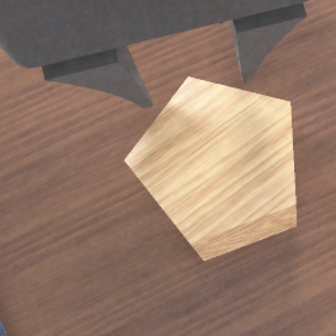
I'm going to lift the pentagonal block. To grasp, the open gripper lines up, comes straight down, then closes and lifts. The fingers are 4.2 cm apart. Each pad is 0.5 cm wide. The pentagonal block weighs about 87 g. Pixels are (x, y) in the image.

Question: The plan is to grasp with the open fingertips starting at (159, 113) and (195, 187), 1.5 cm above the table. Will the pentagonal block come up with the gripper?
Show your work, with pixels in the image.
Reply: Way in: a finger hits the pentagonal block at (182, 172).
Answer: No.
